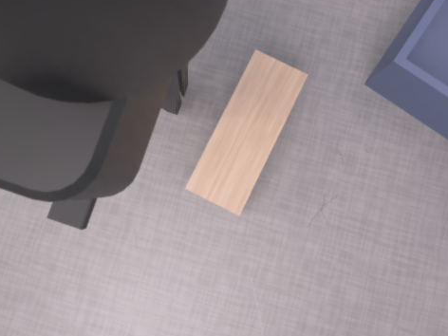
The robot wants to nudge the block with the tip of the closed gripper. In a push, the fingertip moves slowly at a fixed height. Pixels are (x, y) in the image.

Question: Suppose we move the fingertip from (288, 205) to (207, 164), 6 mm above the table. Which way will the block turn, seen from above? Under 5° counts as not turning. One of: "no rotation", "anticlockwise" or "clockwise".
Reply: clockwise
